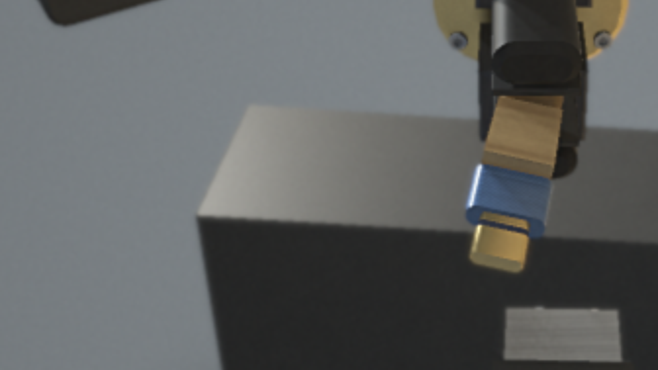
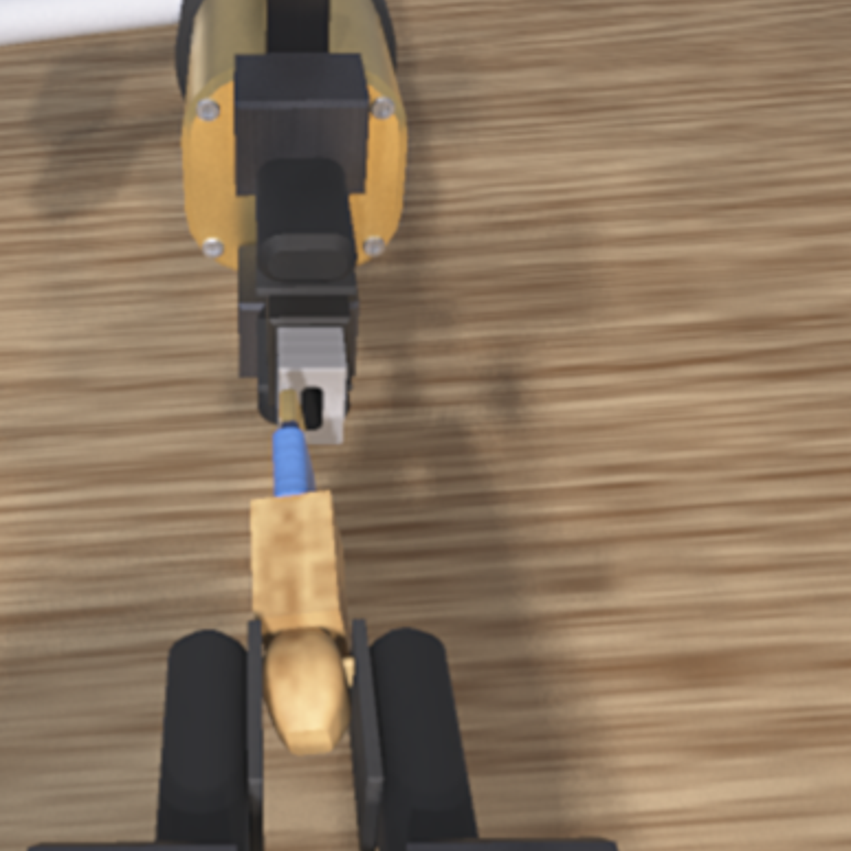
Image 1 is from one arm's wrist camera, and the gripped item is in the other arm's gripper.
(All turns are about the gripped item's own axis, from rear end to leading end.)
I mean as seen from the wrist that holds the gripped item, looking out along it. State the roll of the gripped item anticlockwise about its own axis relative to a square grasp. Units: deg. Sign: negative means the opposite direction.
+10
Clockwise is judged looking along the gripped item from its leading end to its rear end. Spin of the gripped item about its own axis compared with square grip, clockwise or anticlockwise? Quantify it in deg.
10° clockwise
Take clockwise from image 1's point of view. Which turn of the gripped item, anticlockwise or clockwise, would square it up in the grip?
Anticlockwise
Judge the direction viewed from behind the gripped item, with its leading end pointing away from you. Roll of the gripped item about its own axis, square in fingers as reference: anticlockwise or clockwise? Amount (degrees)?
10° anticlockwise
